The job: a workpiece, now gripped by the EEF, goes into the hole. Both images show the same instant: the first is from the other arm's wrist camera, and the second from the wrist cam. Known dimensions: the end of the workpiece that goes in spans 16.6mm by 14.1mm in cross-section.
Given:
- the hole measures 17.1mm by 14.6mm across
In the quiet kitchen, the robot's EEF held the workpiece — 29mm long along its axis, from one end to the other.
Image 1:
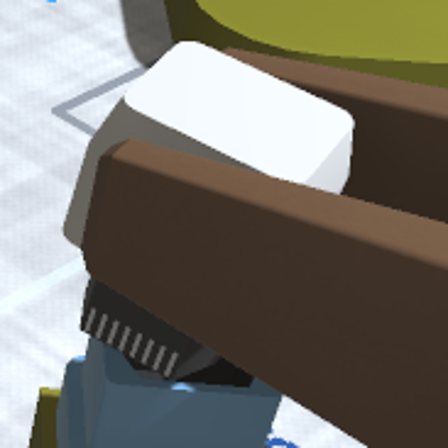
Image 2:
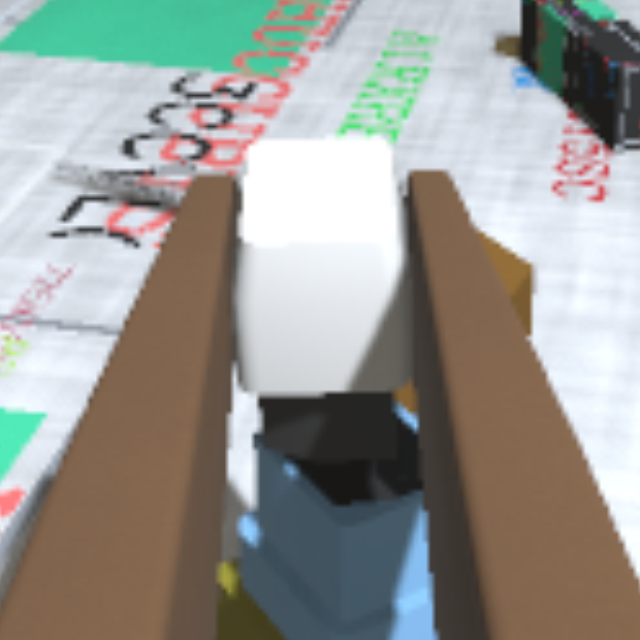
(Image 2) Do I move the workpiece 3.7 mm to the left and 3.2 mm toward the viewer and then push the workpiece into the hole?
Not yet. That move goes the wrong way. Tilt the workpiece's tail end 6° away from the viewer, pivoting on its tip. Twist it 31° anticlockwise, as seen from its tail end. Move the workpiece 3.7 mm to the right and 3.2 mm toward the viewer. Then push it straight in.
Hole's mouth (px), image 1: (188, 340)
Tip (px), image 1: (154, 322)
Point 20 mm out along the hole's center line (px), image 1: (230, 194)
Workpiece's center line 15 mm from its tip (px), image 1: (195, 219)
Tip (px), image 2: (328, 410)
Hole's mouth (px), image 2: (362, 453)
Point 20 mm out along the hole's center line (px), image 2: (363, 294)
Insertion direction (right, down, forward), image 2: [-0.01, 0.89, 0.45]
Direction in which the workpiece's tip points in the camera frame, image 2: [0.01, 0.84, 0.54]
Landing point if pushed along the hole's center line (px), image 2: (328, 436)
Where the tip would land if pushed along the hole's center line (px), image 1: (148, 345)

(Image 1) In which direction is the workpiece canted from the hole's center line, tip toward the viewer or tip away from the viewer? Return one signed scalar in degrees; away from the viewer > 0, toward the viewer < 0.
3
